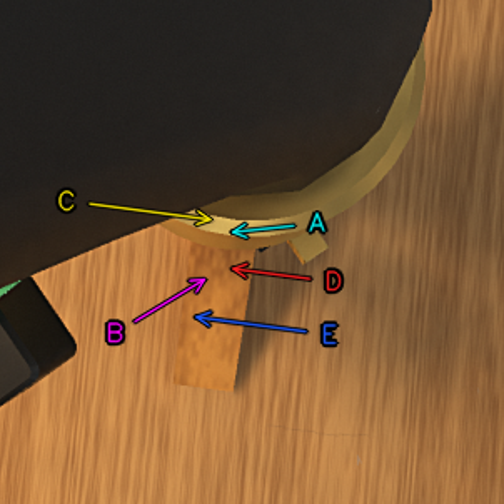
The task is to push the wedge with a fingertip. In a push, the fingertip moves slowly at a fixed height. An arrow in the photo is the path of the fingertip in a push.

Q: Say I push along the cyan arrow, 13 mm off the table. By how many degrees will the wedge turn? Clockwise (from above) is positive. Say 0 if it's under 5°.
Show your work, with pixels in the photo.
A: The push goes from [294, 225] to [232, 232].
In the photo, it goes mostly left.
The center of mass is at [219, 268].
The push's line passes above the center of mass.
Pushing left, above the center of mass, turns it counterclockwise.
Answer: -27
